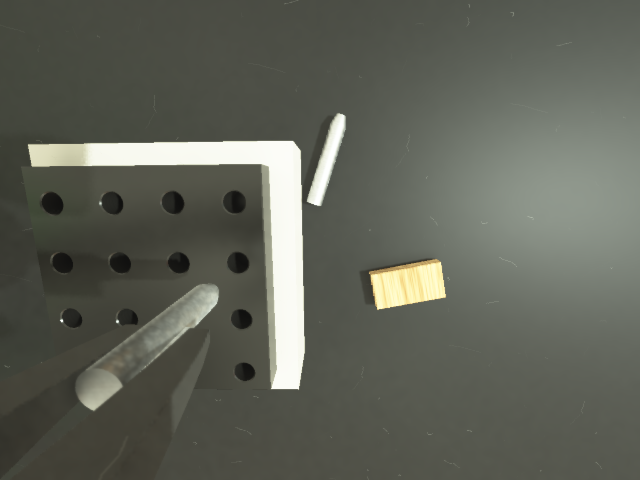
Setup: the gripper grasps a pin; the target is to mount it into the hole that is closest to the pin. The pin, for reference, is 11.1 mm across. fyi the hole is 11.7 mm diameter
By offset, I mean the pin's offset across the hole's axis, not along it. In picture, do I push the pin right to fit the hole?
Yes
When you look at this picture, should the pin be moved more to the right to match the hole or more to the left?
right
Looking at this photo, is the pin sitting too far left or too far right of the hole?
It's sitting too far left.
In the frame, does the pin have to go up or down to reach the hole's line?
It has to go up in the frame.
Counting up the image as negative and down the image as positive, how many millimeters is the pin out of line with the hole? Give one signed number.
+4.5 mm
